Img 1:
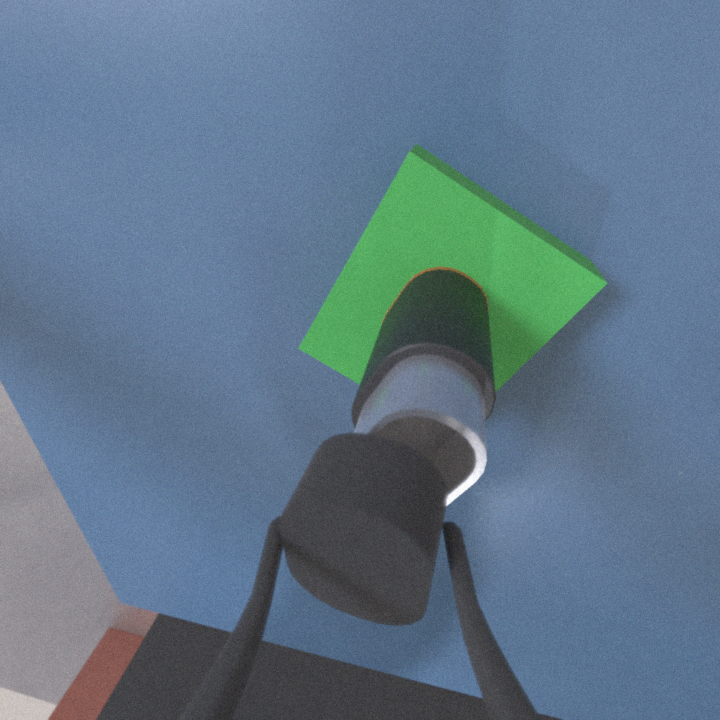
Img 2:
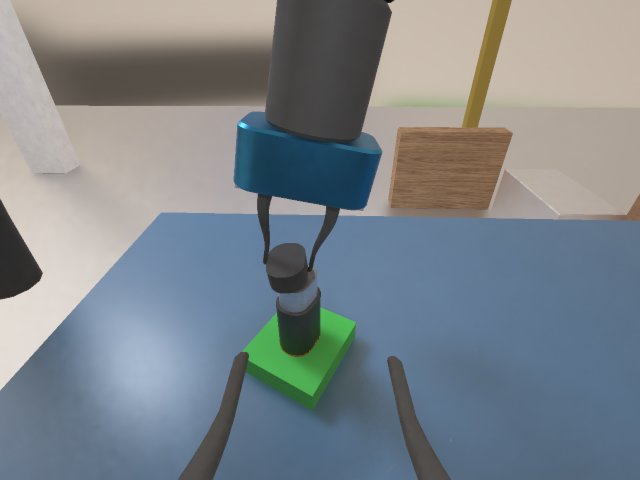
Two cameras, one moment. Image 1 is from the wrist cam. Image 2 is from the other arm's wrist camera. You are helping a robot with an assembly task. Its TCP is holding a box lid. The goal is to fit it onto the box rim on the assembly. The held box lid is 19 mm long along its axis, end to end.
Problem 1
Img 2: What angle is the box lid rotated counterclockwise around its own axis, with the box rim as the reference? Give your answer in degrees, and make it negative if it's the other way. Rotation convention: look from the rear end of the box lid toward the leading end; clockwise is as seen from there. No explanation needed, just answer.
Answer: 28

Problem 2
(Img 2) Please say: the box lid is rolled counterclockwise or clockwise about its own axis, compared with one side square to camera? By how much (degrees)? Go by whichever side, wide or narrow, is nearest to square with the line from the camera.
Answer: Clockwise, 14°

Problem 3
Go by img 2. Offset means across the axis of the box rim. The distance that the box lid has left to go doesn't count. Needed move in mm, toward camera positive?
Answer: -3.5 mm

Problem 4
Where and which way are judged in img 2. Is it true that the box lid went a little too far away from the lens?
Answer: No

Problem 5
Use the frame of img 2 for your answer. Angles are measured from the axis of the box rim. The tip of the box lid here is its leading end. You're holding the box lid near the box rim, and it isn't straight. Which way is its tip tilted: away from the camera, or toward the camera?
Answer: away

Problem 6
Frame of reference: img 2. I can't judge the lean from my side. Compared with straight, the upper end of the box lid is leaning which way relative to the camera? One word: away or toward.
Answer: toward

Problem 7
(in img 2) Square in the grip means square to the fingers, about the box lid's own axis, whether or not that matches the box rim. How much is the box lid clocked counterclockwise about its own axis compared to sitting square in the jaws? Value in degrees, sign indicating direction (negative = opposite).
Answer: 1

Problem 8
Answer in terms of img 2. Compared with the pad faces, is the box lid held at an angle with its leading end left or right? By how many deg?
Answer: Right, 17°

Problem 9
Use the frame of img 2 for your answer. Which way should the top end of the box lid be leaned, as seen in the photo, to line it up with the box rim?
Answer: Right

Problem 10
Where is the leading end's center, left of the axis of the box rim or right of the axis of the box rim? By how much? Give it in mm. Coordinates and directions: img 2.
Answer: Left, 7.2 mm

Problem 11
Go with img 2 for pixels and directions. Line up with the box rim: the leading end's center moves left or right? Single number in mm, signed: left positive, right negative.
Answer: -7.2
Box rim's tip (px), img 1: (409, 469)
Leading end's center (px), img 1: (377, 498)
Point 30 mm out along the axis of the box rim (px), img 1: (391, 586)
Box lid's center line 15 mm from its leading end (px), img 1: (358, 554)
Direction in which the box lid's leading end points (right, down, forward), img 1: [0.31, -0.56, 0.76]
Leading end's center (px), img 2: (289, 275)
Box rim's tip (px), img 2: (297, 277)
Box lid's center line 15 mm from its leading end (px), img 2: (286, 262)
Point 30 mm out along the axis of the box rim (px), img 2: (296, 250)
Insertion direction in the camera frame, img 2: [0.01, 0.84, 0.55]
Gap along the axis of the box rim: 6.8 mm
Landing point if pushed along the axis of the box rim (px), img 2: (289, 280)
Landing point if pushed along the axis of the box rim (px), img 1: (382, 476)

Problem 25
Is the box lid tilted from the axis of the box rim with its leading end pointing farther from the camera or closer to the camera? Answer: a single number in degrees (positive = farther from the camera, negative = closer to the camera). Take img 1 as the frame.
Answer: -4

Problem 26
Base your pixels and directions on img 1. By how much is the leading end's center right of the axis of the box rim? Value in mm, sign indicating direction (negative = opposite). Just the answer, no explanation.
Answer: -6.4

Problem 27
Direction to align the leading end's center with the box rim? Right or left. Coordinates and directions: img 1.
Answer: Right
